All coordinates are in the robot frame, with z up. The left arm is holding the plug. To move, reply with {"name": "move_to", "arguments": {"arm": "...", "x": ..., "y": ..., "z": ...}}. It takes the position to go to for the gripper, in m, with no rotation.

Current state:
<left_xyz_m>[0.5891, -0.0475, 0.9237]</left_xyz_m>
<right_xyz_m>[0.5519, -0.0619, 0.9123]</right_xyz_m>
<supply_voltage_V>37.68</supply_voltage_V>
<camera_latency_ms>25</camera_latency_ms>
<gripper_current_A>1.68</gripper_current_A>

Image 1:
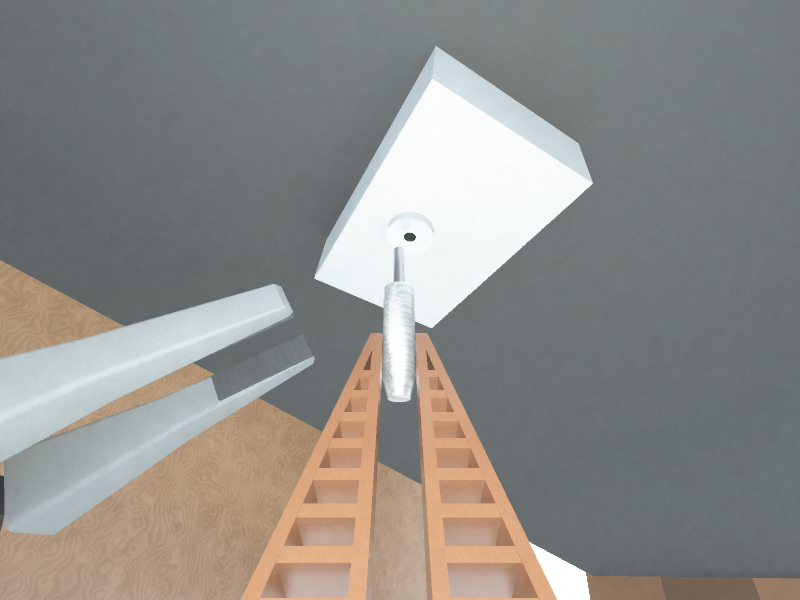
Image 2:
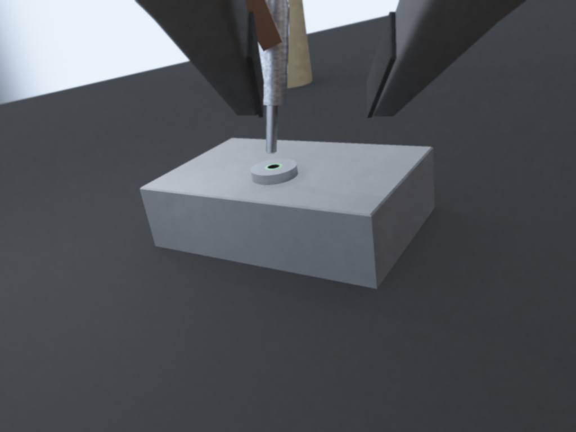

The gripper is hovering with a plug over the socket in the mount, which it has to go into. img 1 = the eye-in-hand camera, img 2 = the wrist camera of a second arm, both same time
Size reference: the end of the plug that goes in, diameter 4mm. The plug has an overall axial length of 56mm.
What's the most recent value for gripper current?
1.68 A
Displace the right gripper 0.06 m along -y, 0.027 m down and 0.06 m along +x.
{"name": "move_to", "arguments": {"arm": "right", "x": 0.6119, "y": -0.1219, "z": 0.8853}}
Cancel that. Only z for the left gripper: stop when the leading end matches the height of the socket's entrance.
{"name": "move_to", "arguments": {"arm": "left", "x": 0.5891, "y": -0.0475, "z": 0.9171}}
